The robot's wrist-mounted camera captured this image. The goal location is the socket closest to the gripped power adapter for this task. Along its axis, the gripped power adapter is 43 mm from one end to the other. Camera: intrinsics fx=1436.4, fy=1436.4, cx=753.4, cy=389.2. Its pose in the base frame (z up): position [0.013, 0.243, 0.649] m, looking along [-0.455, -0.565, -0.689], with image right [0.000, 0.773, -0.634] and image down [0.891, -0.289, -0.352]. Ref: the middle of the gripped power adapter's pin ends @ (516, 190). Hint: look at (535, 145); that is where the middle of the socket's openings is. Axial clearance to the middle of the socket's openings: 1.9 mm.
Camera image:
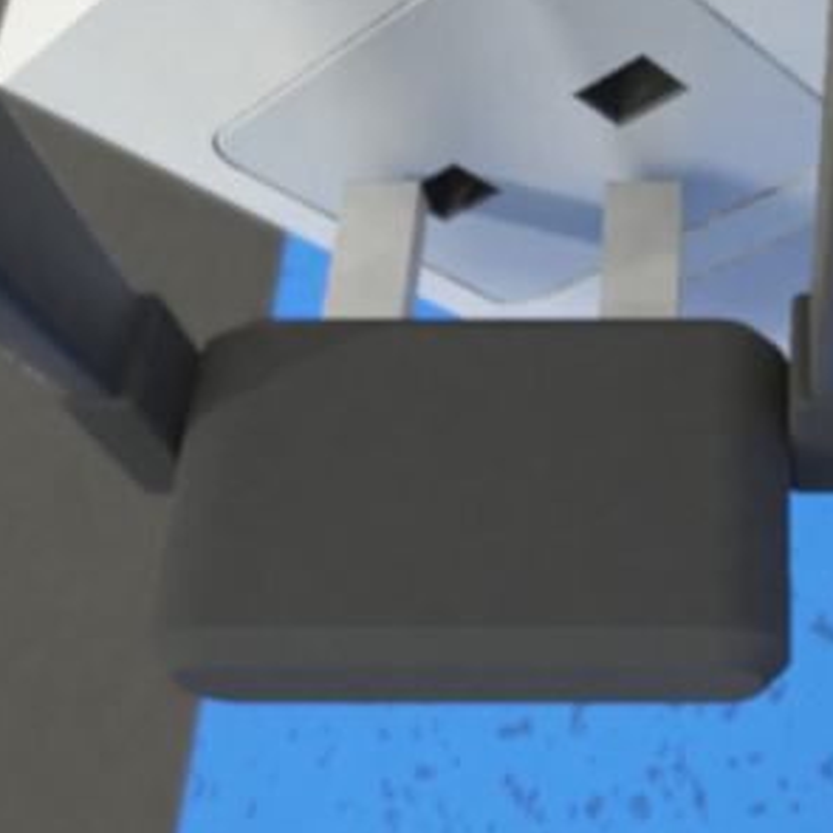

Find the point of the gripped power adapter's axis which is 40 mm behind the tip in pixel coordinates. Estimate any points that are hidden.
(474, 645)
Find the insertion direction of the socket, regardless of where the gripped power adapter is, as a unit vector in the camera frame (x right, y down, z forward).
[0.00, -0.89, 0.45]
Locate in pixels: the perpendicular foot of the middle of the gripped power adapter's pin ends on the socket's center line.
(534, 163)
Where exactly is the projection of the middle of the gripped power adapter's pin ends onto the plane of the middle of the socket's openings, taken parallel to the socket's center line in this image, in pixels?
(517, 172)
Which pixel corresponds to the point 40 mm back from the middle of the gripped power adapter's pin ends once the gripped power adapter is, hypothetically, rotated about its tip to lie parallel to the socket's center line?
(474, 645)
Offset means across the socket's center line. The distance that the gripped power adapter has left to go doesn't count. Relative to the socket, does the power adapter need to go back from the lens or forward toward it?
Forward toward the lens, 4 mm.
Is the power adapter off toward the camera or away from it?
away
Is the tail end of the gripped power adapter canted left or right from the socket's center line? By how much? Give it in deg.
0.0°
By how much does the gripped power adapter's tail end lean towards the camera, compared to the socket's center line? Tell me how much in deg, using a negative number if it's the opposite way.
0.0
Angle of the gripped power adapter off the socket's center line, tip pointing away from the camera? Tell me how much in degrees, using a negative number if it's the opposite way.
0.0
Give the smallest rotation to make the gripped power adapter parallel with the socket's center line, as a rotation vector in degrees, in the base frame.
[0, 0, 0]
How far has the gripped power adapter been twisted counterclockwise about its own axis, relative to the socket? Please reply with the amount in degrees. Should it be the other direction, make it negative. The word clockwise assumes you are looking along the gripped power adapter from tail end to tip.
-39.4
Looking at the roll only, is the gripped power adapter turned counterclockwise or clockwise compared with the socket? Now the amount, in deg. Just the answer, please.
clockwise, 39.4°
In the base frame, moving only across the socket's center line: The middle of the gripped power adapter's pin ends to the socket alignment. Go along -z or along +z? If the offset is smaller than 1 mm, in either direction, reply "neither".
+z
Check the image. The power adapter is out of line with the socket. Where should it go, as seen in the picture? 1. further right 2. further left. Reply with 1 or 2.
1
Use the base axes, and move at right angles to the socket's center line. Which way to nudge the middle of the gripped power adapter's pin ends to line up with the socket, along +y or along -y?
+y
